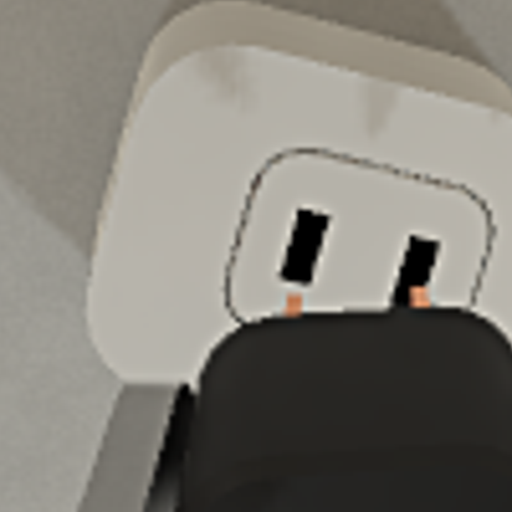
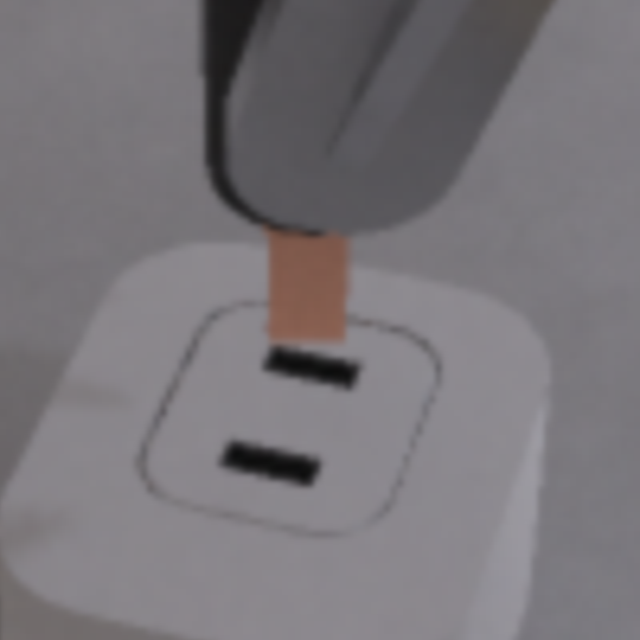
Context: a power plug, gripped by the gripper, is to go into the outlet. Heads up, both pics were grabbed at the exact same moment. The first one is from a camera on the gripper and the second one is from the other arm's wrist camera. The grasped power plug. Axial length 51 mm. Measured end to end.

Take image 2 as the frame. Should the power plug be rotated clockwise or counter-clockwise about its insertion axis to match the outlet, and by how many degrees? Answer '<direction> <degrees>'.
clockwise 19
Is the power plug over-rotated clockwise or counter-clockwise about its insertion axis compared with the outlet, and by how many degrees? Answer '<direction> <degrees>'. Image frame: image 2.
counter-clockwise 19
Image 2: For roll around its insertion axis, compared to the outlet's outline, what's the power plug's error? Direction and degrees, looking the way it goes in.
Counterclockwise 19°
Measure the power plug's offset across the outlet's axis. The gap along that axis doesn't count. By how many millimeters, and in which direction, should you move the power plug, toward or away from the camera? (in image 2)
1.6 mm away from the camera
